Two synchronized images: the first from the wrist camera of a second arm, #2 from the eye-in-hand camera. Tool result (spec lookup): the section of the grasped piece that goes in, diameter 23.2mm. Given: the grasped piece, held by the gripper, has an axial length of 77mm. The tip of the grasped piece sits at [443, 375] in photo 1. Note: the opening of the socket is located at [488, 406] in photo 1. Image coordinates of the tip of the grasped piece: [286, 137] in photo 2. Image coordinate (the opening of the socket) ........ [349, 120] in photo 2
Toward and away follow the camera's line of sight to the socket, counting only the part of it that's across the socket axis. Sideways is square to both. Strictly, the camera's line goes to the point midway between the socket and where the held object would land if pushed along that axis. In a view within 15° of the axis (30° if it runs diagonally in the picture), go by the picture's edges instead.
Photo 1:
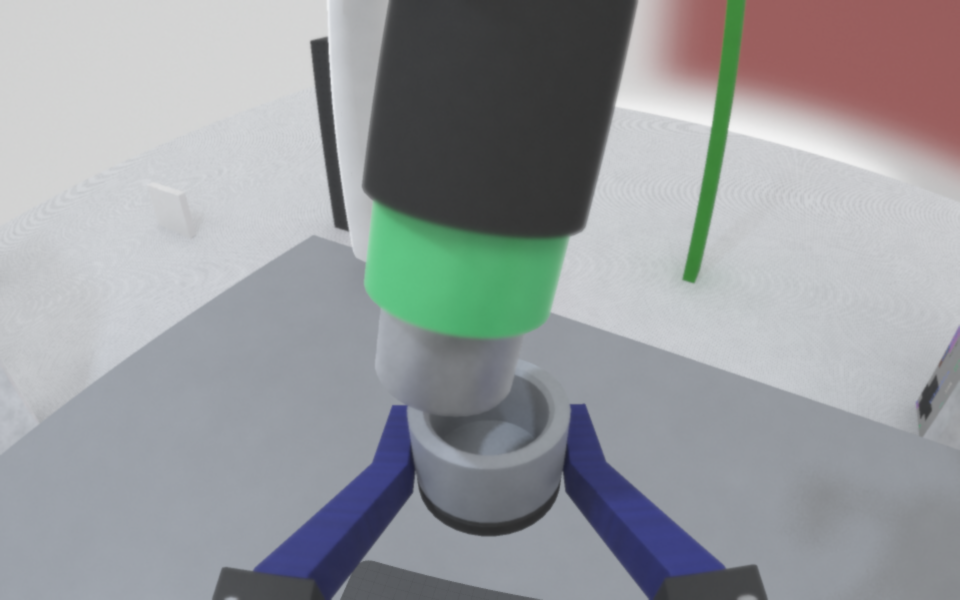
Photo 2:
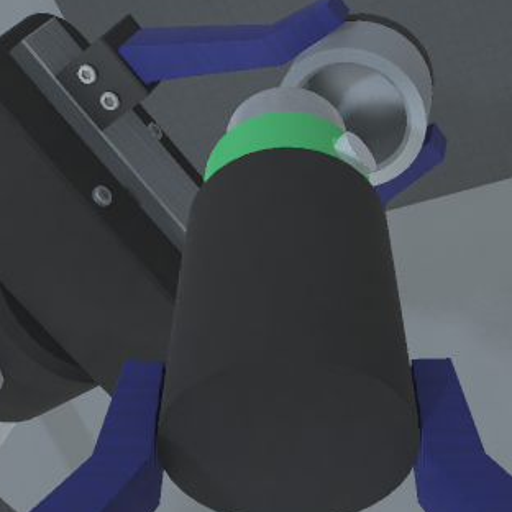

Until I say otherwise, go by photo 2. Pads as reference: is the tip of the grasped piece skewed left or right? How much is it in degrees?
0°
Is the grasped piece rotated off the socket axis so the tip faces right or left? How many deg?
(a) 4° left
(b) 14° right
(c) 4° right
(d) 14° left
d
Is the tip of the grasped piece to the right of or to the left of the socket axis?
left
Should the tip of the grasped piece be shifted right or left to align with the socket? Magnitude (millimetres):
10 mm right
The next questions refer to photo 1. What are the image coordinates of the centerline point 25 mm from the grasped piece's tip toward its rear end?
[468, 236]
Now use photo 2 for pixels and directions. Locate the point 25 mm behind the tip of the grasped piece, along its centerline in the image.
[286, 211]
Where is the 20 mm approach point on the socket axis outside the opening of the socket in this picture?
[332, 165]
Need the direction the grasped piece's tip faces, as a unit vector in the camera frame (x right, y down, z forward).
[0.01, -0.55, 0.83]
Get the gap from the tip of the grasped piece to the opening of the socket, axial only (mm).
14
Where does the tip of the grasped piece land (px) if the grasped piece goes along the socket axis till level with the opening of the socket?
[301, 108]
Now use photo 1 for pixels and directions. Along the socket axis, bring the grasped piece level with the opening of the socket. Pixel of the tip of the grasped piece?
[447, 431]
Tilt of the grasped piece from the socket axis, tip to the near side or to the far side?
near side
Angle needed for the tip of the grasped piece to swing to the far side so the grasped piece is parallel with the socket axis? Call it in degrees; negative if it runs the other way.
7
